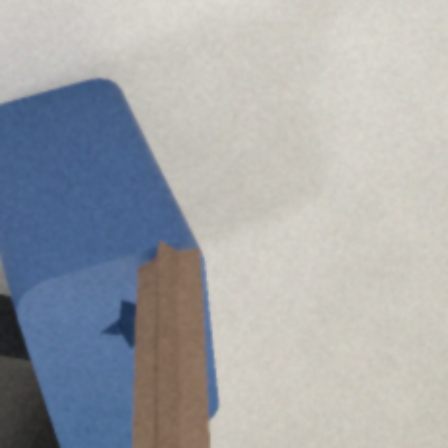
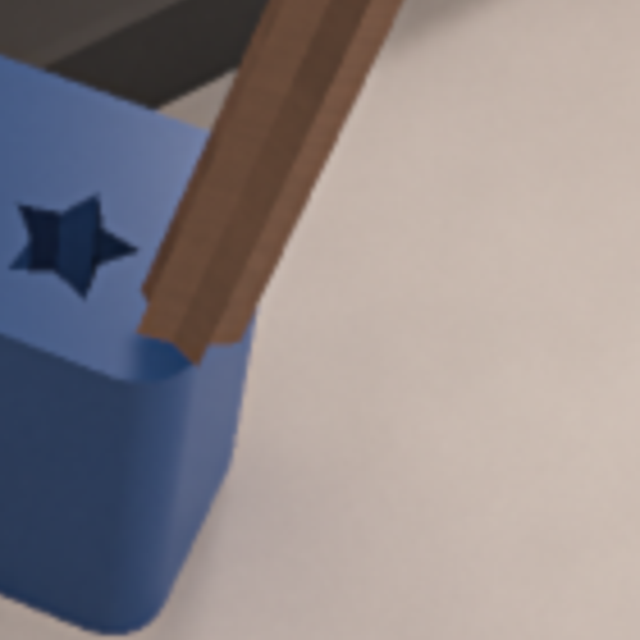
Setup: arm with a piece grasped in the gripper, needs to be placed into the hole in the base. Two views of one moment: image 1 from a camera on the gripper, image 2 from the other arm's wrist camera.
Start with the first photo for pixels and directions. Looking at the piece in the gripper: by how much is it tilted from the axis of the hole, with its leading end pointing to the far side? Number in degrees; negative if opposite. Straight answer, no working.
12

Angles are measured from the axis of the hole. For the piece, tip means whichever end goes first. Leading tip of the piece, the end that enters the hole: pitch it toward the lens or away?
Toward the lens
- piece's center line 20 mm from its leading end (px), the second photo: (258, 162)
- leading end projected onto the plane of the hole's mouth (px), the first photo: (166, 252)
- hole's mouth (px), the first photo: (138, 321)
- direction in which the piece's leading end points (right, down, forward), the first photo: [-0.10, -0.56, 0.82]

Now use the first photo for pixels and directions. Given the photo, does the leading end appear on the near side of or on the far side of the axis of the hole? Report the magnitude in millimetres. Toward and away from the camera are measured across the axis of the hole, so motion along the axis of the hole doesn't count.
near side, 13.0 mm

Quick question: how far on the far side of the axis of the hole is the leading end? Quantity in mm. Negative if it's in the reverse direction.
-13.0
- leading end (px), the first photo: (172, 266)
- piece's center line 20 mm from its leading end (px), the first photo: (173, 354)
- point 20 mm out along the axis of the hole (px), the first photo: (177, 413)

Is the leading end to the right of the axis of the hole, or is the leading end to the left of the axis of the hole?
right

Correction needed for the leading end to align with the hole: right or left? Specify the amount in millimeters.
left, 8.8 mm
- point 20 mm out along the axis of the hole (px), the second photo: (80, 107)
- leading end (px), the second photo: (183, 325)
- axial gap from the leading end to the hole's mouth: 3.0 mm

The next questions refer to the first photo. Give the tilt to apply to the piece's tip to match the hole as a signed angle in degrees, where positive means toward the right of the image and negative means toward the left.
-16°

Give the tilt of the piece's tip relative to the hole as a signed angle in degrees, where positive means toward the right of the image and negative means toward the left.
+16°
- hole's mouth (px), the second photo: (69, 243)
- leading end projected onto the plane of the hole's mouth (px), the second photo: (180, 344)
